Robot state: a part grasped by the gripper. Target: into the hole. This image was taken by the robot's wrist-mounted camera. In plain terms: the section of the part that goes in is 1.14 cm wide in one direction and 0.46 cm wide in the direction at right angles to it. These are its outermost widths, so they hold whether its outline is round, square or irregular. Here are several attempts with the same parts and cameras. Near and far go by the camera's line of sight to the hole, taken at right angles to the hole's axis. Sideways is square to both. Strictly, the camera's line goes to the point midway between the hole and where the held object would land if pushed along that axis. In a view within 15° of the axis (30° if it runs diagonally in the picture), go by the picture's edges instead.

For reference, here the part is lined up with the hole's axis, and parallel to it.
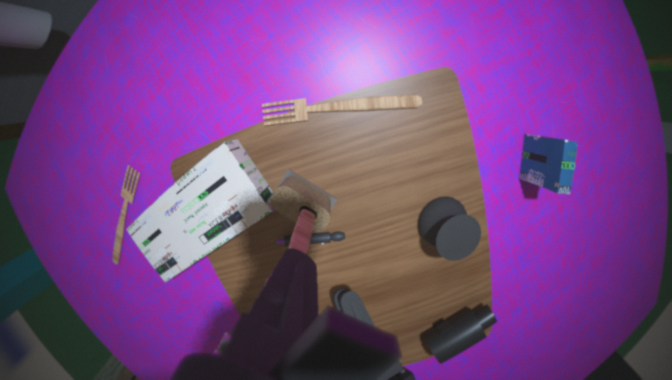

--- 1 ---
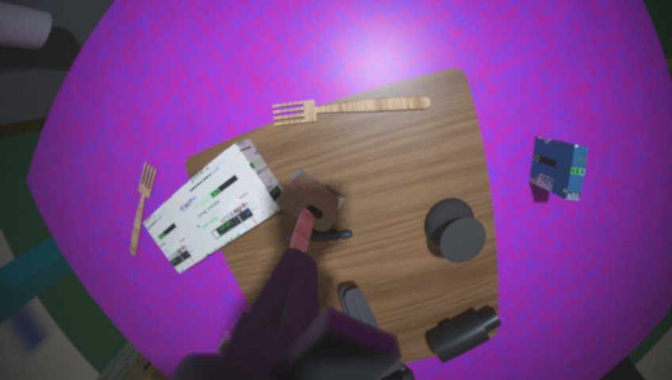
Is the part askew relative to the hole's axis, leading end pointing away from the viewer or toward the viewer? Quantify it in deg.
Away, 3°
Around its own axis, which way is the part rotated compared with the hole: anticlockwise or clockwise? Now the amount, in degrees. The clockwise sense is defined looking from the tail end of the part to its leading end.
Clockwise, 14°
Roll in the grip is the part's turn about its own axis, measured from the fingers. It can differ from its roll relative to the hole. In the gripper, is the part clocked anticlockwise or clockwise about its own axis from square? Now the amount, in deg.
Clockwise, 14°
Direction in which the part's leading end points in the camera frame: [0.00, -0.25, 0.97]
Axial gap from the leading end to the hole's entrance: 8 mm

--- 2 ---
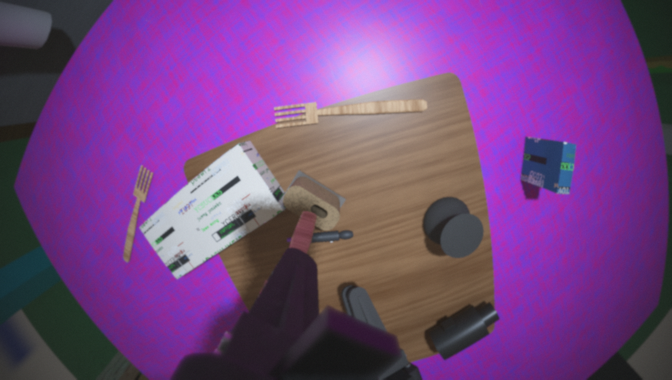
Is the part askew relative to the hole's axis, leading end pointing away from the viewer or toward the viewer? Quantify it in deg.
0°
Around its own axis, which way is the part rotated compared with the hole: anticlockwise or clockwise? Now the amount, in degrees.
Anticlockwise, 16°
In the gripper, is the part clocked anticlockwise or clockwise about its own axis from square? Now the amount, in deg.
Anticlockwise, 16°
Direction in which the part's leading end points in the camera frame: [0.02, -0.24, 0.97]
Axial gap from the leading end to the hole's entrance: 11 mm

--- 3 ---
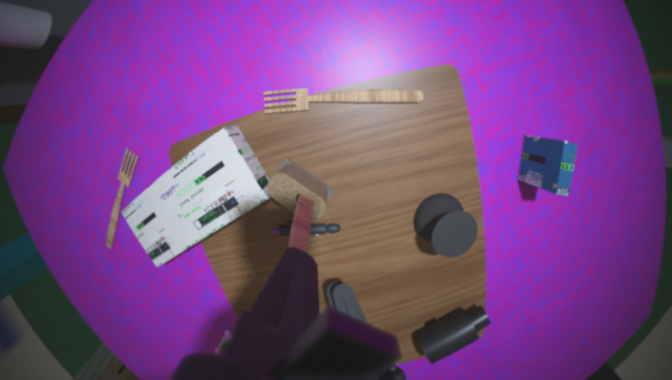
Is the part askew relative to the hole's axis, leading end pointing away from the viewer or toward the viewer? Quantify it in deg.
Toward, 9°
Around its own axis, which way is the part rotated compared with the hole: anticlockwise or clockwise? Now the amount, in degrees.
Anticlockwise, 3°
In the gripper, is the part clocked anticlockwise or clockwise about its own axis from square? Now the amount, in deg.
0°
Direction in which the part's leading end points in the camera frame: [-0.01, -0.41, 0.91]
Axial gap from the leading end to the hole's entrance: 2 mm

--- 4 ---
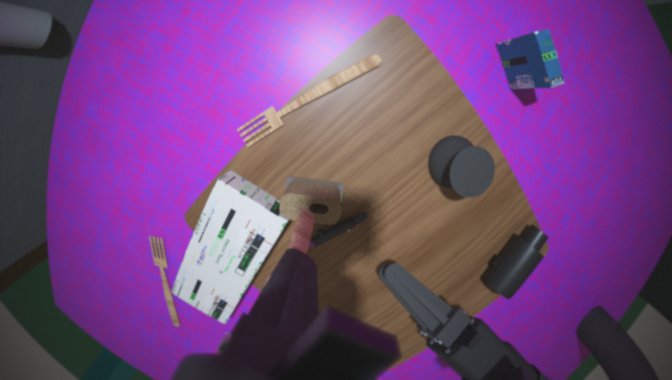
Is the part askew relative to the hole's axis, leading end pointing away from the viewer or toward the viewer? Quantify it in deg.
Away, 3°
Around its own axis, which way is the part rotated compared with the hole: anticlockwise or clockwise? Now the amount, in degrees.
Clockwise, 29°
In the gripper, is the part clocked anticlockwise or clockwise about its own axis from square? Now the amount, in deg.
Clockwise, 4°
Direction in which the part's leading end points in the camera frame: [0.00, -0.25, 0.97]
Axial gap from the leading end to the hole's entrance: 3 mm

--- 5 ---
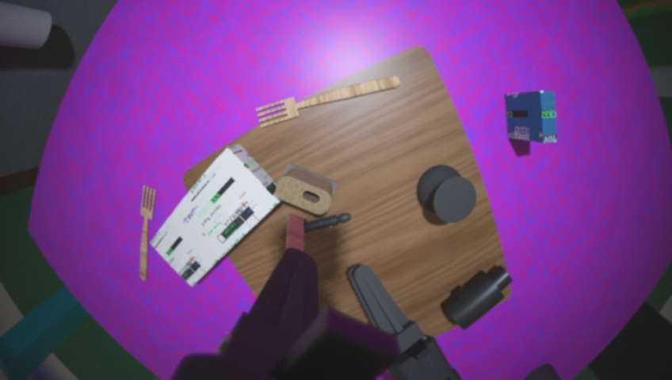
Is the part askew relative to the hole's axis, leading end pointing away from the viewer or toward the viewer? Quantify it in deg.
Away, 4°
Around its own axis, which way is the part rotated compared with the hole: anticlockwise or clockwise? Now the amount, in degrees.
Clockwise, 10°
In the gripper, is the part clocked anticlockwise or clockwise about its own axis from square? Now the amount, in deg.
0°
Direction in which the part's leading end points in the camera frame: [-0.12, -0.23, 0.97]
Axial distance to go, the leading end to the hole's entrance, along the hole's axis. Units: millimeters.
Hard to tell from this far: about 15 to 38 mm. A closer look would help.
